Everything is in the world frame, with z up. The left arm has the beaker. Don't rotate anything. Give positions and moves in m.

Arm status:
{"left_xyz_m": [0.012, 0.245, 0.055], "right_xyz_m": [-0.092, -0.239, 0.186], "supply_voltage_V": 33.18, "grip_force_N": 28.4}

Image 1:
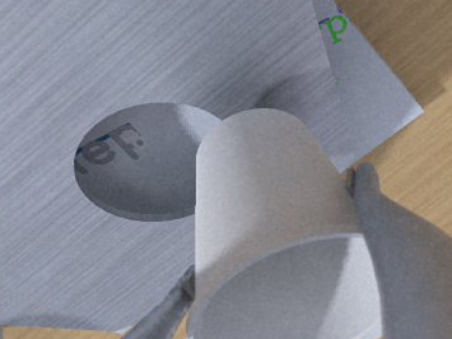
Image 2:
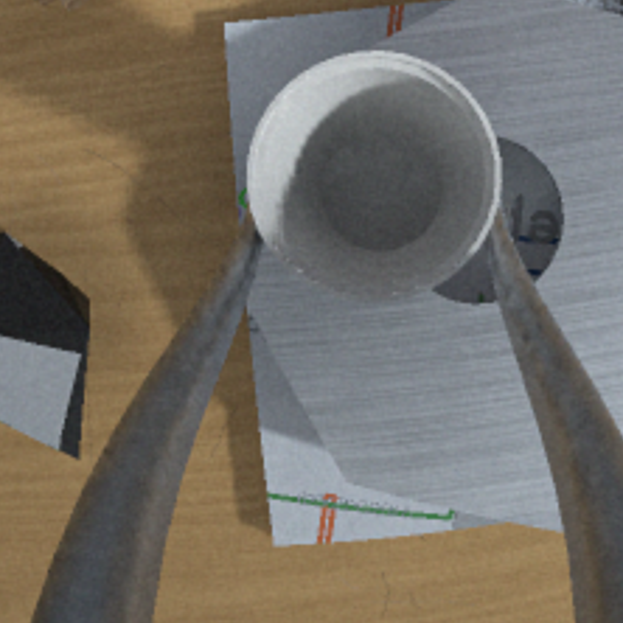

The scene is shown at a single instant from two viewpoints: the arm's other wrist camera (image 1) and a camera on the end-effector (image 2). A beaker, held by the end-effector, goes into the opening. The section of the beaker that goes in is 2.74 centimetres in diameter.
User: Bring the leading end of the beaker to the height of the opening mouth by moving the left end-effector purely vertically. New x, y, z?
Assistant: [0.012, 0.245, 0.046]

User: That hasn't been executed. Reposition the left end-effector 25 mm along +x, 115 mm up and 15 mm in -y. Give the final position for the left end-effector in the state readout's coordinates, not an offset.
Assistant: [0.037, 0.230, 0.170]
